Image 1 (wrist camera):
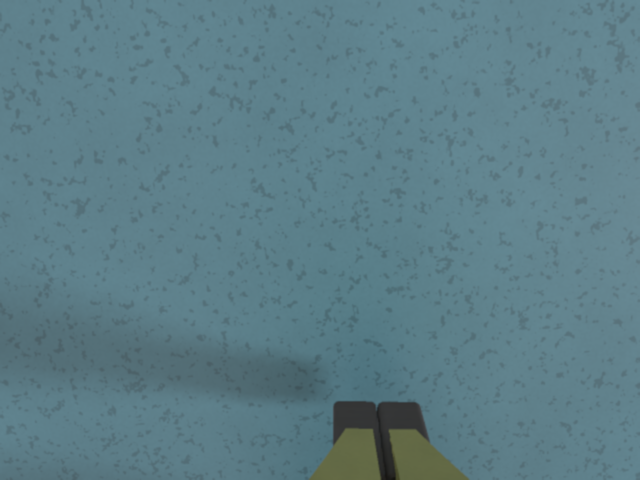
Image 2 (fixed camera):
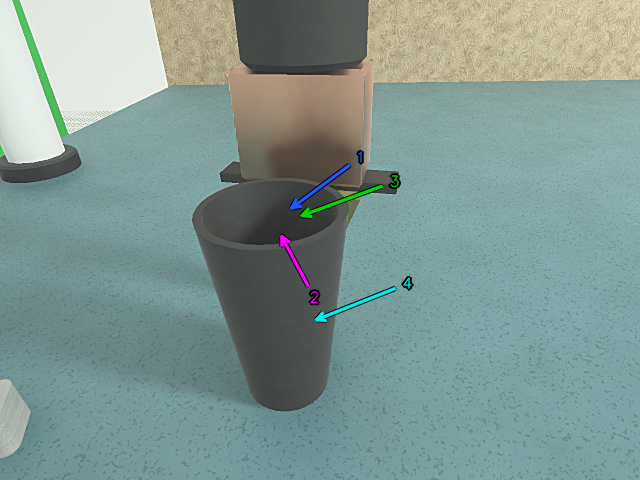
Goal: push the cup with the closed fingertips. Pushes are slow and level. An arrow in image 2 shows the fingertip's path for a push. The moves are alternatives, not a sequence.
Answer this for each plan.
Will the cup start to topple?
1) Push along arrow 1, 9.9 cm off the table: Yes
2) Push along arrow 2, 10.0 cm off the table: Yes
